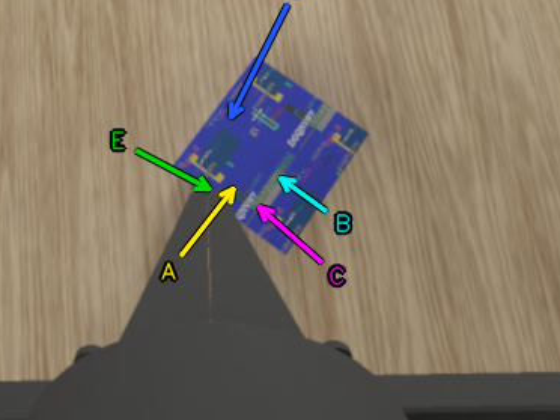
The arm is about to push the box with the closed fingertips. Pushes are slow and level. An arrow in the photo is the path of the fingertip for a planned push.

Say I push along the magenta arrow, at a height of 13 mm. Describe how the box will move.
It slides, and turns clockwise by about 15° (seen from above).
